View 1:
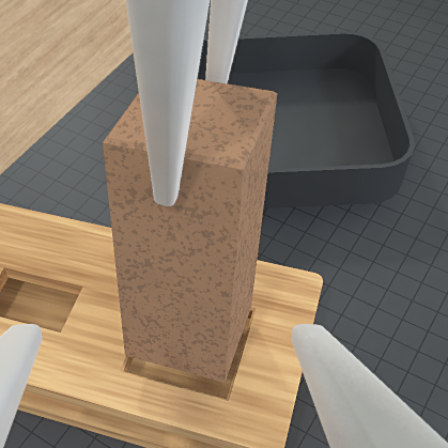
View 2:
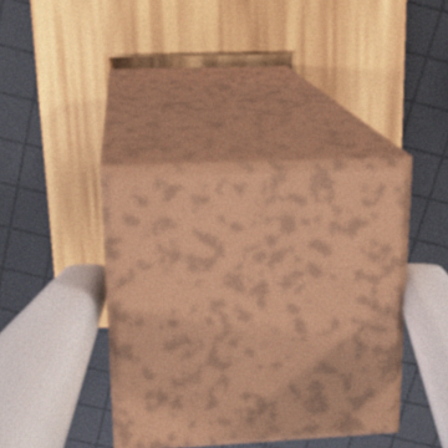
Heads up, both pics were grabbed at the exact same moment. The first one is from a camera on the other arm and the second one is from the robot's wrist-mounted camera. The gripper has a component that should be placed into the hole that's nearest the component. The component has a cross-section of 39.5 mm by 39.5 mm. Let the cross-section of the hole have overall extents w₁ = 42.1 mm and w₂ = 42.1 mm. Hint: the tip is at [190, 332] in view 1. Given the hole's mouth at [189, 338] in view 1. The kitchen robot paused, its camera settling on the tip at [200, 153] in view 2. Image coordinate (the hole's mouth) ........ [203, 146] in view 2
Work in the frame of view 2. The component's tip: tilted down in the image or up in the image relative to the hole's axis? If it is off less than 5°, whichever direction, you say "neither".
neither
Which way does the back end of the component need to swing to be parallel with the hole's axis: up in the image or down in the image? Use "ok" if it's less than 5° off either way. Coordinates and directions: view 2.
ok
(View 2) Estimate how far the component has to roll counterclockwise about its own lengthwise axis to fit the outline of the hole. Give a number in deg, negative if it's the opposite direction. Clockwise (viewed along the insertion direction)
1
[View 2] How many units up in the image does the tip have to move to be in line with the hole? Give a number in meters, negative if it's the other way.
0.000
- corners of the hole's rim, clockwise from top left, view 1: [156, 286], [253, 309], [226, 398], [122, 370]
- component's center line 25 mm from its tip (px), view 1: [190, 288]
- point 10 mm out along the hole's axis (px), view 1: [189, 325]
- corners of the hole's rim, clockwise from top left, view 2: [108, 58], [291, 54], [292, 230], [119, 232]
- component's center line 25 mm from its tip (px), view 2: [210, 179]
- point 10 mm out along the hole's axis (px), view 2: [200, 156]
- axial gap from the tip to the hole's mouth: 0.006 m
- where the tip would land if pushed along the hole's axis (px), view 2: [201, 147]
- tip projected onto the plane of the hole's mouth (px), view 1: [190, 339]
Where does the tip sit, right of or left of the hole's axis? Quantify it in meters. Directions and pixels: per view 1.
0.000 m
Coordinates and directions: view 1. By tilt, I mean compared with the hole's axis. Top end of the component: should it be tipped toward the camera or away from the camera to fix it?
toward
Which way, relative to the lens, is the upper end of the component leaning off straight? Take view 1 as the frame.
Away from the lens
